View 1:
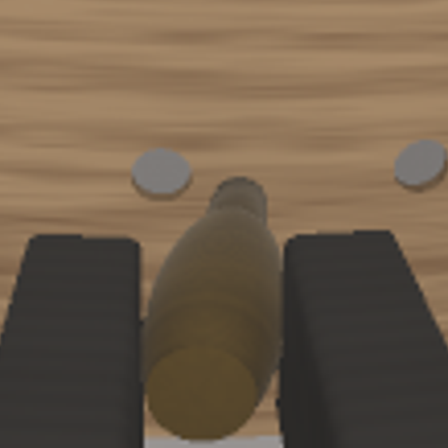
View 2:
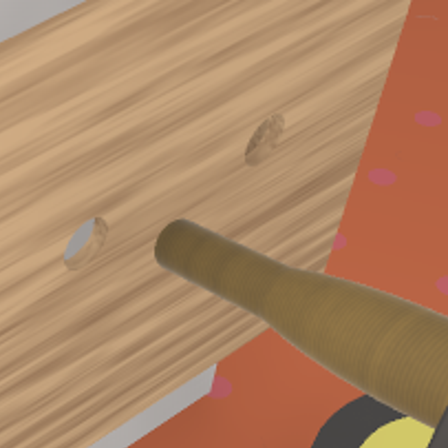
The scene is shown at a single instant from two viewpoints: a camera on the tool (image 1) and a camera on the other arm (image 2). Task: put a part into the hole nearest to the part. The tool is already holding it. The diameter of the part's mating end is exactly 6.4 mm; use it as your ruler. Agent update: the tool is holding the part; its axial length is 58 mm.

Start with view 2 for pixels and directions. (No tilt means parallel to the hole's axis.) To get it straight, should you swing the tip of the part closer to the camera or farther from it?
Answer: closer
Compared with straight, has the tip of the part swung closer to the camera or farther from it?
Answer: farther
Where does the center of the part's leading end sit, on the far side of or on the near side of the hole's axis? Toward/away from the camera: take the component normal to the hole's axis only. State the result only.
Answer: far side
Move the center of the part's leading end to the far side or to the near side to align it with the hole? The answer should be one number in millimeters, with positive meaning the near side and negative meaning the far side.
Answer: 6.6
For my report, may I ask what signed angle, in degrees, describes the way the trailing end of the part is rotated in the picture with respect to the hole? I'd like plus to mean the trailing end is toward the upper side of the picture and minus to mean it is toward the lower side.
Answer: +5°
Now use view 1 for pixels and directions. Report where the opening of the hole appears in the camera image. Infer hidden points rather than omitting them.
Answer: (161, 175)
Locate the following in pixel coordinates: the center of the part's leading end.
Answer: (239, 203)
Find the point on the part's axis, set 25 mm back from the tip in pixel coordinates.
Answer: (229, 255)
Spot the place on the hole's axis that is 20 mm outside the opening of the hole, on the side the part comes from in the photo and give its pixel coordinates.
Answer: (159, 255)
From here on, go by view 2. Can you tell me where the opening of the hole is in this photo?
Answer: (86, 244)
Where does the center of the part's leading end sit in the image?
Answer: (174, 243)
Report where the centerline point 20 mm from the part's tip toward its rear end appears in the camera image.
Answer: (291, 300)
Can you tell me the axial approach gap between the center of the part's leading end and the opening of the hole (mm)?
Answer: 6.4 mm
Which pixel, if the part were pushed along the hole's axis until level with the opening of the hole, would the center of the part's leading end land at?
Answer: (137, 218)
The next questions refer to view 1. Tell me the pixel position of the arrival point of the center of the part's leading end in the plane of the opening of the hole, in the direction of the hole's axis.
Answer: (235, 180)
